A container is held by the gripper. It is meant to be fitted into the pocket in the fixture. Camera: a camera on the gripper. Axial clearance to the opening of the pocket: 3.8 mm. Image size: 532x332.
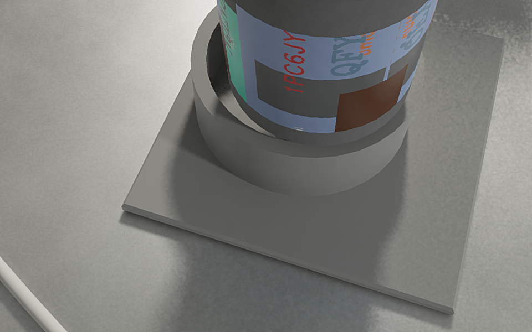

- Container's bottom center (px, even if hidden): [319, 68]
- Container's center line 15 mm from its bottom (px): [321, 38]
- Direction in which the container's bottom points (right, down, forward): [0.03, 0.43, 0.90]
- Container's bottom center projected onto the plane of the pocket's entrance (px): [318, 75]

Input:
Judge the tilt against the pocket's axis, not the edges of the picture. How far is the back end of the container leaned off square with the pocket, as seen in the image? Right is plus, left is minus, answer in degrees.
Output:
-2.4°

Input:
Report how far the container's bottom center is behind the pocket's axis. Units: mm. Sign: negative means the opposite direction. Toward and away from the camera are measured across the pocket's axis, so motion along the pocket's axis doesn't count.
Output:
-6.7

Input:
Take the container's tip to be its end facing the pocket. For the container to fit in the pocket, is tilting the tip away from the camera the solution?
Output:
No

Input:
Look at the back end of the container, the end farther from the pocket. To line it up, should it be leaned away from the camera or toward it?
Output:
Away
